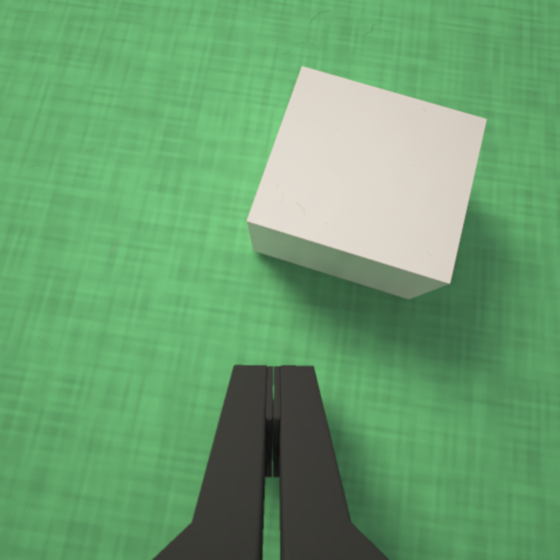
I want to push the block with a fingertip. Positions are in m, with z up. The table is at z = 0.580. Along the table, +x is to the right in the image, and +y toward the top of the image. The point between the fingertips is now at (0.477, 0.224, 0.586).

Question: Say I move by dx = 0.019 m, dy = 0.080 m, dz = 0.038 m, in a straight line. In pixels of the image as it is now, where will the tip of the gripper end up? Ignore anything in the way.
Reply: (356, 57)

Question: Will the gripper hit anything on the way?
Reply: Yes

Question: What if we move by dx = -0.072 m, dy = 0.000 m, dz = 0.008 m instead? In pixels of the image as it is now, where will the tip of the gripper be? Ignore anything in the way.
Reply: (8, 396)

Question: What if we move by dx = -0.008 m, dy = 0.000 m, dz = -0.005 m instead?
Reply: (246, 390)
